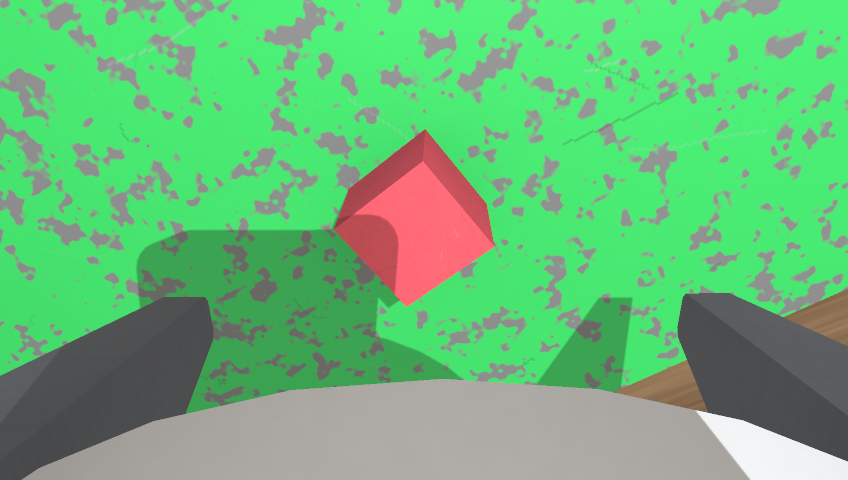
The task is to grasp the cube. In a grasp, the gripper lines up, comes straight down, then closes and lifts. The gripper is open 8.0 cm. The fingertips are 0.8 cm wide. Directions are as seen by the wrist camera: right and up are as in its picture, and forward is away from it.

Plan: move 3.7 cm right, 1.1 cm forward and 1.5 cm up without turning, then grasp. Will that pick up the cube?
No.
